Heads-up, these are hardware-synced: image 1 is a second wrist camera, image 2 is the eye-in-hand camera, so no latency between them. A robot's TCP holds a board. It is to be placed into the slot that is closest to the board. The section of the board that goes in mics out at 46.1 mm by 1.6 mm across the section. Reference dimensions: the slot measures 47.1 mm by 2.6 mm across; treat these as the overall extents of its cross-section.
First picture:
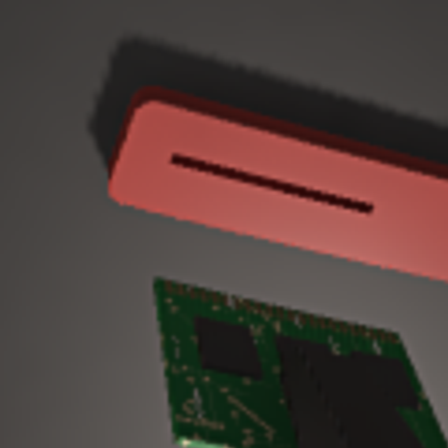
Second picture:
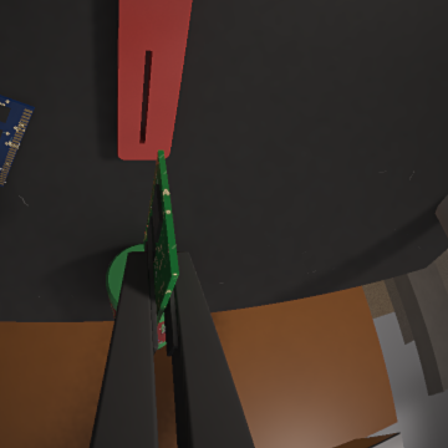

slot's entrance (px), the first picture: (275, 185)
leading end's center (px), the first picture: (281, 309)
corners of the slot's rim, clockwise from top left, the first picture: (173, 152), (375, 204), (370, 214), (169, 163)
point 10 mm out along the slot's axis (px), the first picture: (283, 210)
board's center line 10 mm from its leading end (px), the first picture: (292, 346)
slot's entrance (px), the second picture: (145, 101)
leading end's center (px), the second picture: (152, 202)
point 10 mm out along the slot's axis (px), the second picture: (147, 116)
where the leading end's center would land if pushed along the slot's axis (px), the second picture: (142, 115)
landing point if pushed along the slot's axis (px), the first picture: (245, 173)

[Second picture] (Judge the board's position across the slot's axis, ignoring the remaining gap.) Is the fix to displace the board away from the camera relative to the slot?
No

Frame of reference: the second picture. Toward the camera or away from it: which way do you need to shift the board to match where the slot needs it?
Toward

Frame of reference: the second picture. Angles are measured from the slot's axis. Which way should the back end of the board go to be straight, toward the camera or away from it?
Away from the camera, by 2°.

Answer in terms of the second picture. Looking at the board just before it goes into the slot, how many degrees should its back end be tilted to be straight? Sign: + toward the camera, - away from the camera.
-2°

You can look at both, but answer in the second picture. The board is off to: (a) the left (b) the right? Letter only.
a

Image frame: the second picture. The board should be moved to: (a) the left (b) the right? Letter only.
b

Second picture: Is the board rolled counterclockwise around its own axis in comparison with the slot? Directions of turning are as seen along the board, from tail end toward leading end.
no

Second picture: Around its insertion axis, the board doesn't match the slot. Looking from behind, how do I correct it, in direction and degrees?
Counter-clockwise by 2°

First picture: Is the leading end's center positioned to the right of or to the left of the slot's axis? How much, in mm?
left, 5.4 mm

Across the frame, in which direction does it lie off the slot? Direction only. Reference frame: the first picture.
left
